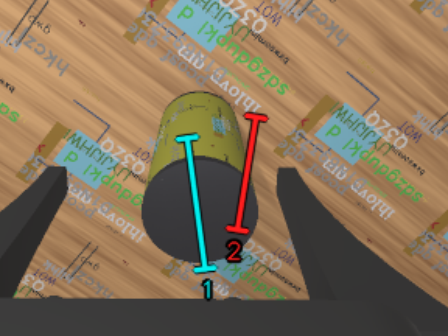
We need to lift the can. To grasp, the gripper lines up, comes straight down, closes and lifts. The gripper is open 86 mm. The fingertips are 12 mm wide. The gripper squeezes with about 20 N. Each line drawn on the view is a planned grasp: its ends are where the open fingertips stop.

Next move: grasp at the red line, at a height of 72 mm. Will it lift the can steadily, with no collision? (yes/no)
no
